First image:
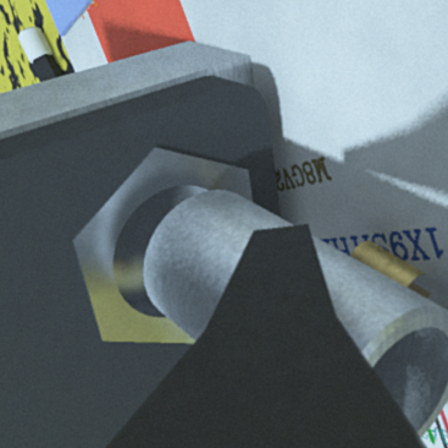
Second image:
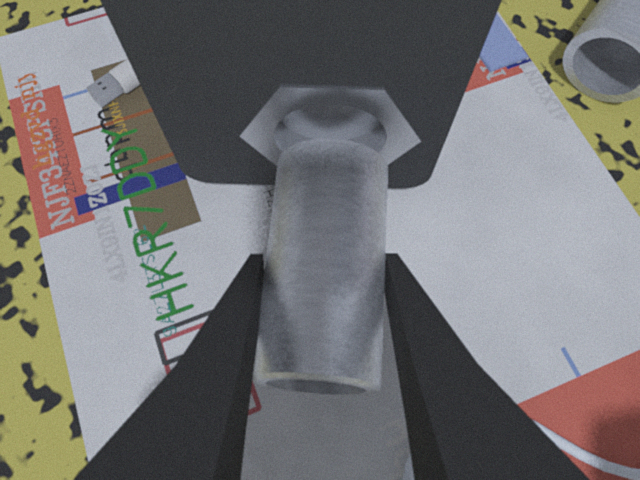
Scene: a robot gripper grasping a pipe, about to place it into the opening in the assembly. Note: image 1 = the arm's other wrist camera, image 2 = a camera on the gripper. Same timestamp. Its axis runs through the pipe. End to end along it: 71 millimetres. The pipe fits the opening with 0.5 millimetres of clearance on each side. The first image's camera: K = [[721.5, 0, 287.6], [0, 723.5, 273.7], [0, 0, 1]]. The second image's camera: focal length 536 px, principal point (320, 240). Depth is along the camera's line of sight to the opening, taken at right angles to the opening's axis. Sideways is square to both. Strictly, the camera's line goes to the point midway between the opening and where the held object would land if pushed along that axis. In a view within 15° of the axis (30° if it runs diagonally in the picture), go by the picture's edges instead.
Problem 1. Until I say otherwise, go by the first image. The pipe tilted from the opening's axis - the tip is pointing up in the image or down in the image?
Up

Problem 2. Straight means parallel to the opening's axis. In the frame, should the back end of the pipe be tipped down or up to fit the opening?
up

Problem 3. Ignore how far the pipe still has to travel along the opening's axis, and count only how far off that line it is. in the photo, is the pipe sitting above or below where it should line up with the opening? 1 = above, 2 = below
1
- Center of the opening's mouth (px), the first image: (177, 253)
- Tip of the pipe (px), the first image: (206, 257)
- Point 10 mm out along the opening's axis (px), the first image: (197, 265)
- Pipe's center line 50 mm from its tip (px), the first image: (332, 344)
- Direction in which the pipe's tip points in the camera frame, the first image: [-0.62, -0.39, 0.68]
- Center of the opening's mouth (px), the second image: (330, 138)
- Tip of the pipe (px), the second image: (332, 169)
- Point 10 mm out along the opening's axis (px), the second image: (329, 164)
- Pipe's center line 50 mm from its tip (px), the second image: (321, 315)
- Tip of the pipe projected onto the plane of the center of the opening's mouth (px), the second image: (333, 144)
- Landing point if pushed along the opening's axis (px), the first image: (186, 245)
